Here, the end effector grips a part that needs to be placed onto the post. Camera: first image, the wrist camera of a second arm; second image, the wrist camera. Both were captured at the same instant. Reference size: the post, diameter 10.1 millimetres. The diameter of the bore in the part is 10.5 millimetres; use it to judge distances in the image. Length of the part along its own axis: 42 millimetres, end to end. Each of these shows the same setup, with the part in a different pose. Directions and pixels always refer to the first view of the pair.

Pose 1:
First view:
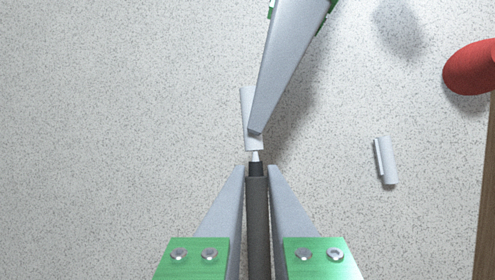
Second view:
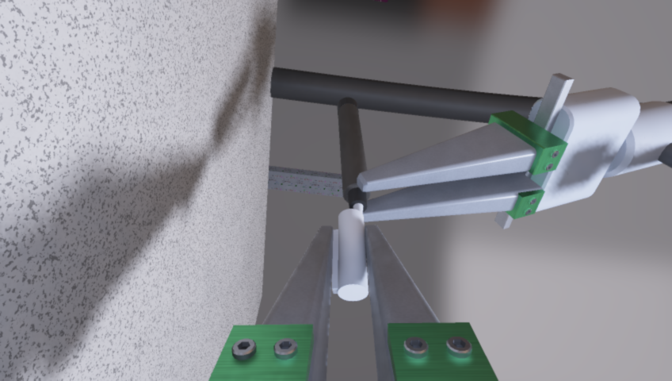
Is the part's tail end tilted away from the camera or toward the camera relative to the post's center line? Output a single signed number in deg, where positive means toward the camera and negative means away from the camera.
-1.9

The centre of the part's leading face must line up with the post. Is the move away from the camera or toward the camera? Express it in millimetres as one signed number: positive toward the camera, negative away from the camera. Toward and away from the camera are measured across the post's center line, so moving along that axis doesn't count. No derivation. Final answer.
4.0

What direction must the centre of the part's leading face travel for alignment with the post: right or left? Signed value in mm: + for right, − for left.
0.6

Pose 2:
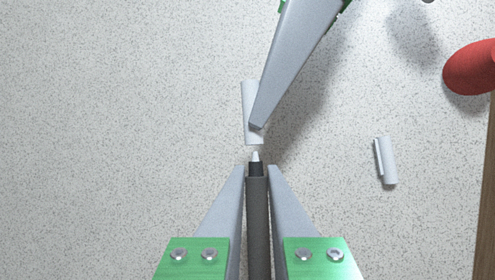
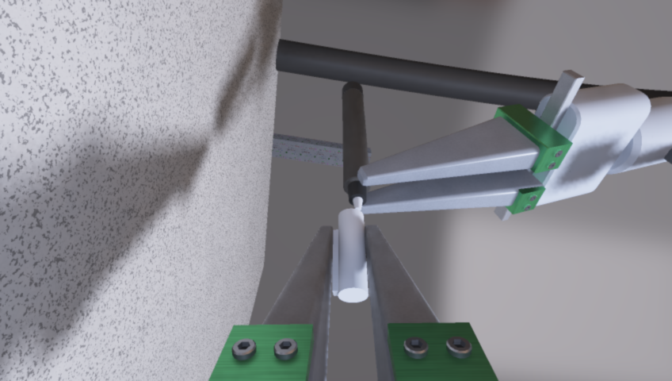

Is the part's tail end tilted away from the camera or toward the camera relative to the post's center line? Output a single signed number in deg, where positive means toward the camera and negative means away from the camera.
0.2

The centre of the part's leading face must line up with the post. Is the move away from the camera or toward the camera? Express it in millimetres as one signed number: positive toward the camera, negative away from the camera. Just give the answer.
3.7

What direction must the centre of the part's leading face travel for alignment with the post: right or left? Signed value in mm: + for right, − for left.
0.4

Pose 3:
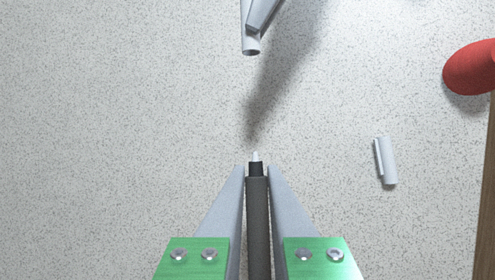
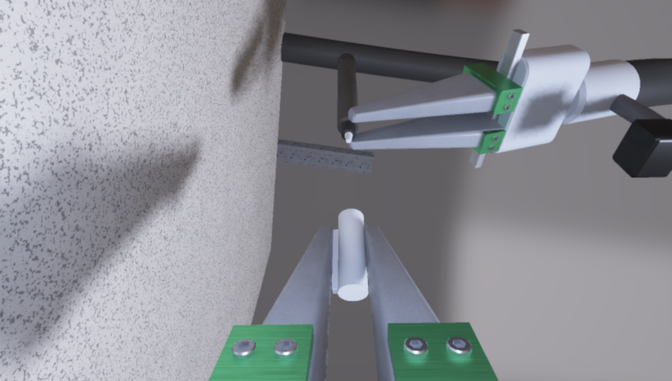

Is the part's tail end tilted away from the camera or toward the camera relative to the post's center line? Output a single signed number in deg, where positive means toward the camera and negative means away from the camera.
0.0

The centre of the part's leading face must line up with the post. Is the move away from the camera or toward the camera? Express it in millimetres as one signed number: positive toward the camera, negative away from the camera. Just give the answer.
0.0

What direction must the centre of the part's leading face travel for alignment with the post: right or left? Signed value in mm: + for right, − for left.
0.0

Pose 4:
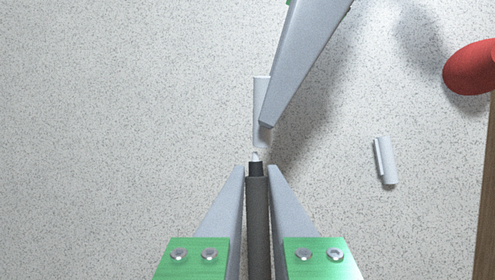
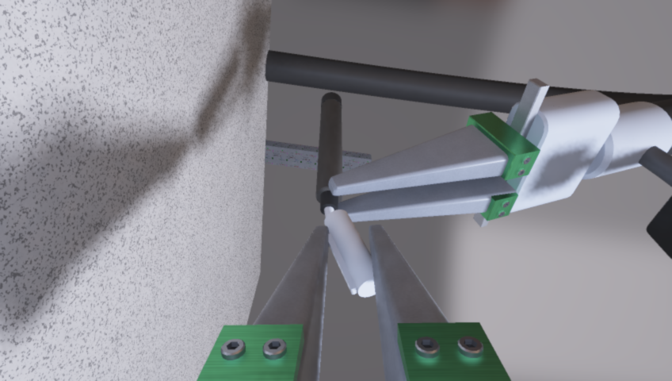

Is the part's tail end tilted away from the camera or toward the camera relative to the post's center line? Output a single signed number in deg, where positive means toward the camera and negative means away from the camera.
20.5

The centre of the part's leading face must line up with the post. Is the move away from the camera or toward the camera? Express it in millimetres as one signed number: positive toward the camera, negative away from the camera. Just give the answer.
-3.5

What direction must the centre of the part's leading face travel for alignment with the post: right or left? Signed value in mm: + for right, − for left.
-4.6

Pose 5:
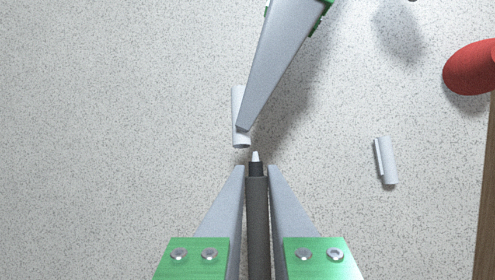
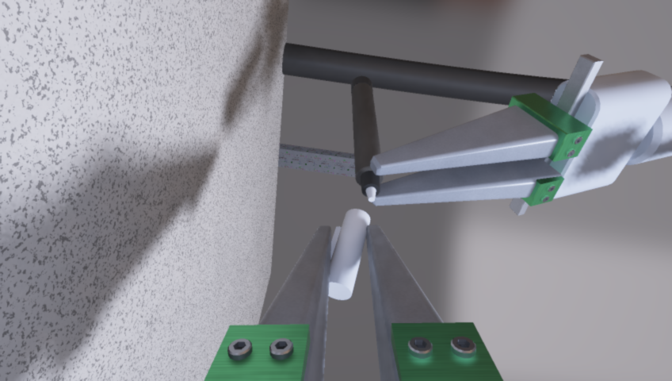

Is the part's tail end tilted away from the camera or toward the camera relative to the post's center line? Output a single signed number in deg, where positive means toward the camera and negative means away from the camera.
-13.8

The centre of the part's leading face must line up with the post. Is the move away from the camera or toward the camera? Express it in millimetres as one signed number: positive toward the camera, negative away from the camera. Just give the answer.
6.4

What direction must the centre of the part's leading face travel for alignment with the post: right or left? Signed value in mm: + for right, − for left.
8.6
